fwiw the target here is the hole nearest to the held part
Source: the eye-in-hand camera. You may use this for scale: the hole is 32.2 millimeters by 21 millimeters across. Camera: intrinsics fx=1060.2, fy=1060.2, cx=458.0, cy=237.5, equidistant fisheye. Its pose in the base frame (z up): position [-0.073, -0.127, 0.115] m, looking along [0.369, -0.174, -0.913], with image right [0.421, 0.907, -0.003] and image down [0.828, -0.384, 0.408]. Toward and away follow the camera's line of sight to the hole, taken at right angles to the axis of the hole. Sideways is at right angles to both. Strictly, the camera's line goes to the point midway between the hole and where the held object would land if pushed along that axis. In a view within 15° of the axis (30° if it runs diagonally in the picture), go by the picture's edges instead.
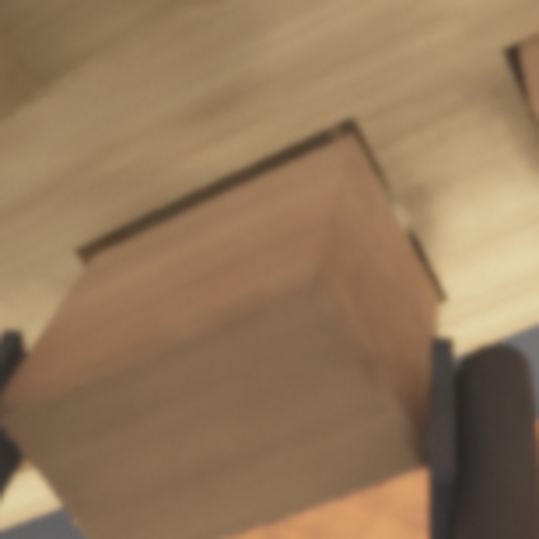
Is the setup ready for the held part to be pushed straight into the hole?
Yes. It's lined up and straight, so push it straight in.

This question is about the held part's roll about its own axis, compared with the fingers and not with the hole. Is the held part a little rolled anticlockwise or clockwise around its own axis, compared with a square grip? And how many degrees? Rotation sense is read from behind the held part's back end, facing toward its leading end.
25° anticlockwise

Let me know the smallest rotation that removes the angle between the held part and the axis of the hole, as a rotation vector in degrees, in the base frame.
[1, 0, 0]

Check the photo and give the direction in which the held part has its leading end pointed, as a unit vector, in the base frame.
[0.00, -0.01, -1.00]

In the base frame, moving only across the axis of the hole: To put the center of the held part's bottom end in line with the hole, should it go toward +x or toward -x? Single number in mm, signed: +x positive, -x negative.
0.0
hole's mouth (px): (257, 275)
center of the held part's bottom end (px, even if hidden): (263, 273)
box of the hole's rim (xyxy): [73, 115, 450, 411]
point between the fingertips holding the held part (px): (225, 384)
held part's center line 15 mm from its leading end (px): (236, 350)
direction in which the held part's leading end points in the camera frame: [-0.01, -0.41, 0.91]
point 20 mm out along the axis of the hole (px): (216, 382)

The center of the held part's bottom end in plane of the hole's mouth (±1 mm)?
yes
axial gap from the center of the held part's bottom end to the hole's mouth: 0.3 mm
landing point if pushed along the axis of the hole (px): (263, 272)
